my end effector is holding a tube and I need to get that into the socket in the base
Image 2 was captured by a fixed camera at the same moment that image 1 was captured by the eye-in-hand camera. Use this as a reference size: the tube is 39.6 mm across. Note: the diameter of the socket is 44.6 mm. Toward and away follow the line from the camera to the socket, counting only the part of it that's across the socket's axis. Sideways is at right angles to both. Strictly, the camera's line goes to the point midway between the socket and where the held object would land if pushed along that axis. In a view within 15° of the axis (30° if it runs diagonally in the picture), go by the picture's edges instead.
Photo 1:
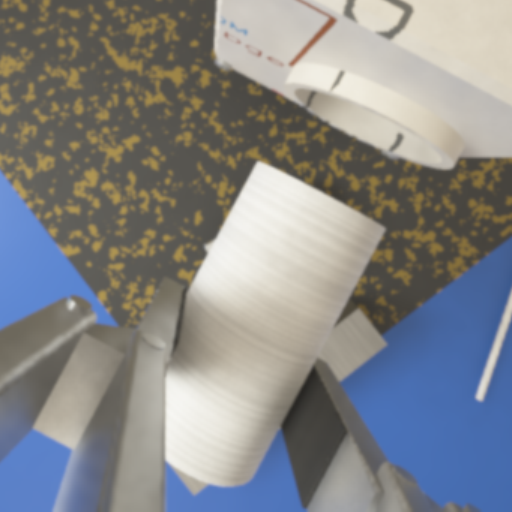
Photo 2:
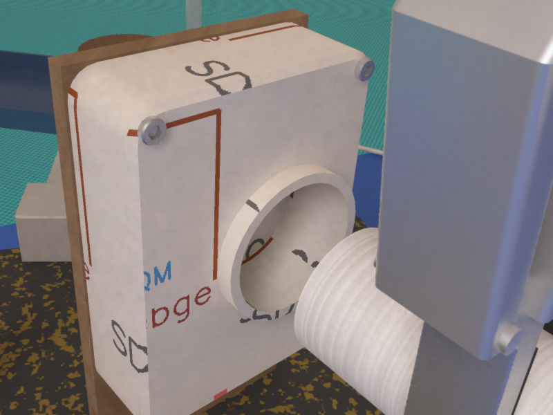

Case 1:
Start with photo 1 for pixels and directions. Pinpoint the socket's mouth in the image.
[364, 126]

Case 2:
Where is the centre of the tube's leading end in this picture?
[319, 194]

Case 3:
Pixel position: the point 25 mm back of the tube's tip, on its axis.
[277, 272]

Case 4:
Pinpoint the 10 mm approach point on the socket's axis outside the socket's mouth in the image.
[347, 157]

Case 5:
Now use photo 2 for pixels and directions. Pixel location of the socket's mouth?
[296, 249]

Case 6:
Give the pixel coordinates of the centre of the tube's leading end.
[346, 289]

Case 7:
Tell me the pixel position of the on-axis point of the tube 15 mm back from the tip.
[386, 318]

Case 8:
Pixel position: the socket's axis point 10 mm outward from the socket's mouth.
[319, 265]

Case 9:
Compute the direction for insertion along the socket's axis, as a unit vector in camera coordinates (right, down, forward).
[-0.66, -0.45, 0.61]

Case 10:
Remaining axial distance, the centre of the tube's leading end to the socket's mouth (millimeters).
23.0 mm

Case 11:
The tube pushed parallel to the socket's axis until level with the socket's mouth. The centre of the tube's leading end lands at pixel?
[291, 250]

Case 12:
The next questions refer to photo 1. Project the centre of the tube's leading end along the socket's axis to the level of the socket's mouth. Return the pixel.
[358, 122]

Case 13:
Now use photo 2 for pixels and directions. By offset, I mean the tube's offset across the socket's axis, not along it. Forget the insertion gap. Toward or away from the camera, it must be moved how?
Away from the camera

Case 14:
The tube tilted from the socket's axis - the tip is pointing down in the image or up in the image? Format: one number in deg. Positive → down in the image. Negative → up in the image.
0.0

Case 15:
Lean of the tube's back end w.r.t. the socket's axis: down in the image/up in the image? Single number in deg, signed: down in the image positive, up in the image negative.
0.0

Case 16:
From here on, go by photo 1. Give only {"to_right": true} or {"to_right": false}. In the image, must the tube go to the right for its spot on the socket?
{"to_right": true}
